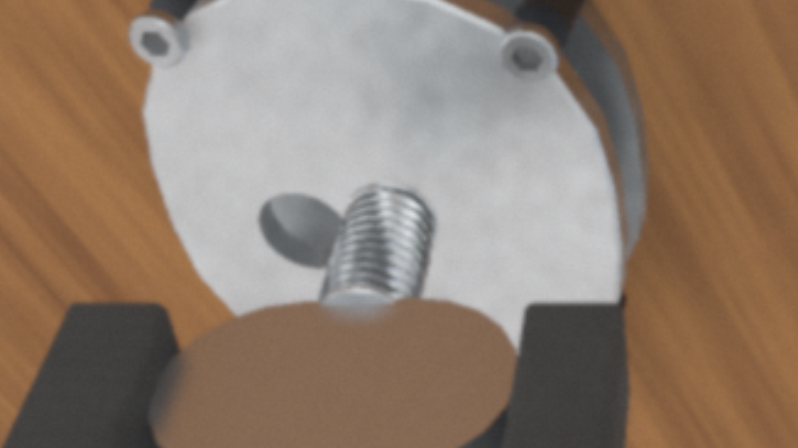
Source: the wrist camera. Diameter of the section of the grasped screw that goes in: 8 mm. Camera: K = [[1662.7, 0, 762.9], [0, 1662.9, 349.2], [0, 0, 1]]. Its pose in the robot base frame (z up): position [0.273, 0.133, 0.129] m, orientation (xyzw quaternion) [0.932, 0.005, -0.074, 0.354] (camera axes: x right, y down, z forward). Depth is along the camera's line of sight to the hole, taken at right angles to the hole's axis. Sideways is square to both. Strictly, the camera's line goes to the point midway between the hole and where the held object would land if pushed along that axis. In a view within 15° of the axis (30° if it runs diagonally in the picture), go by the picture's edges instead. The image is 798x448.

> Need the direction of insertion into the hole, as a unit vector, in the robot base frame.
[0.00, 0.00, -1.00]

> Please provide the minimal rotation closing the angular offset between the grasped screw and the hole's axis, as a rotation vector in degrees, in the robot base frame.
[0, -8, 0]

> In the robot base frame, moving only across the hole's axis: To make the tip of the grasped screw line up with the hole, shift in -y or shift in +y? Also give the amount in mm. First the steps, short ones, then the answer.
Move right ≈ -6.1 mm, along [0.84, -0.55, 0.00]
Move away from the camera ≈ 14.2 mm, along [-0.55, -0.84, 0.00]
y: -6.1 × -0.55 + 14.2 × -0.84 = -8.6 mm
Answer: 8.6 mm -y

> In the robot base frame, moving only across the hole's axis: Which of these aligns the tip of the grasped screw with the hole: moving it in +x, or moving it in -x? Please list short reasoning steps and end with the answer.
Move right ≈ -6.1 mm, along [0.84, -0.55, 0.00]
Move away from the camera ≈ 14.2 mm, along [-0.55, -0.84, 0.00]
x: -6.1 × 0.84 + 14.2 × -0.55 = -12.9 mm
Answer: -x

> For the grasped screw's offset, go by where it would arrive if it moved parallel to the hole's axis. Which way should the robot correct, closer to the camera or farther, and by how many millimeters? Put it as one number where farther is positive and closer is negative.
+14.2 mm

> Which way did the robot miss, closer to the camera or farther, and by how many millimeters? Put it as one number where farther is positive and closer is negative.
-14.2 mm

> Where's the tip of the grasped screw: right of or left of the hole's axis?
Right

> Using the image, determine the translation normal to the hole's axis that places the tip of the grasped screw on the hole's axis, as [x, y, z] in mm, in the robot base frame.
[-12.9, -8.6, 0.0]

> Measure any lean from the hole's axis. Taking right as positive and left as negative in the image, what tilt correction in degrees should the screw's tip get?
7°

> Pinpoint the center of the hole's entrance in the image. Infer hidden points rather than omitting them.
[305, 231]

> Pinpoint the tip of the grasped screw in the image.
[393, 216]

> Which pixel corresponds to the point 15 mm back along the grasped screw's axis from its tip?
[361, 332]

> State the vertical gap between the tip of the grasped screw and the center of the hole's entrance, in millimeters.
8.0

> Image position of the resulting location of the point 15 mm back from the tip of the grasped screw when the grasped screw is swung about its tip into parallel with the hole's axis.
[334, 330]

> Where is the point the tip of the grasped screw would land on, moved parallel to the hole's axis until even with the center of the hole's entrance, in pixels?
[420, 162]

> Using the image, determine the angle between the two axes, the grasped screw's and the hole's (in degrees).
8
